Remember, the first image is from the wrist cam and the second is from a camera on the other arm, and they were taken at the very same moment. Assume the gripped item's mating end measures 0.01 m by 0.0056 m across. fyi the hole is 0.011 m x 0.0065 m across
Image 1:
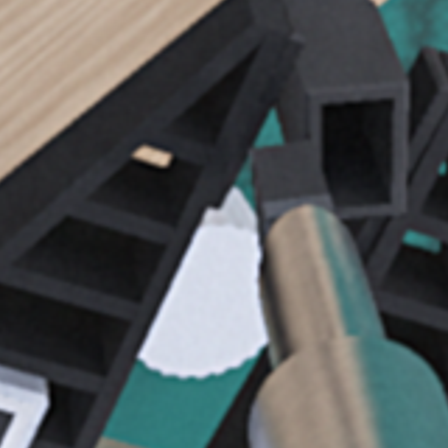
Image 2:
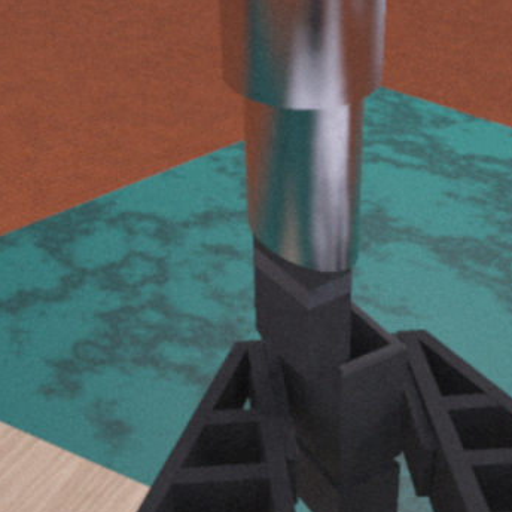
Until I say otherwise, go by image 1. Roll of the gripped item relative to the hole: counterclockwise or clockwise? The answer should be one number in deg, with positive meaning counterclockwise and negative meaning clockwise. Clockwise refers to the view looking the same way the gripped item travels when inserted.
3
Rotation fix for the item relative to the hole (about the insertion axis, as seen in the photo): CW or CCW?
CW
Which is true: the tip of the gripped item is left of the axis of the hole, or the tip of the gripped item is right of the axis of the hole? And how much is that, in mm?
7.1 mm left
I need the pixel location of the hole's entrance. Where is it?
(356, 154)
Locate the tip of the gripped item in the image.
(282, 185)
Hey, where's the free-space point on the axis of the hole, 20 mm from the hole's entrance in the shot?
(399, 277)
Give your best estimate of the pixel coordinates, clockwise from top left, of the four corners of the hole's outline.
(320, 103), (394, 97), (392, 204), (320, 209)
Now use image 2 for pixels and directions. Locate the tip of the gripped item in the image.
(301, 351)
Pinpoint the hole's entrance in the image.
(339, 327)
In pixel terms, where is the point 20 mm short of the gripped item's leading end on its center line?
(301, 203)
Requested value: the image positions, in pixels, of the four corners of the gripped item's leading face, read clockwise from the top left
(262, 339), (295, 324), (342, 364), (307, 381)
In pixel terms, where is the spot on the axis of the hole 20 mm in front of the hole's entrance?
(343, 183)
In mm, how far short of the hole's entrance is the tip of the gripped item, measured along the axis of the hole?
0.9 mm
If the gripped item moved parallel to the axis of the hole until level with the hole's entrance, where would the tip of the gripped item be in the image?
(301, 357)
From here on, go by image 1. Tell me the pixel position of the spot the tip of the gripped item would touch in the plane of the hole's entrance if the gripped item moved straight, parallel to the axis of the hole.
(281, 180)
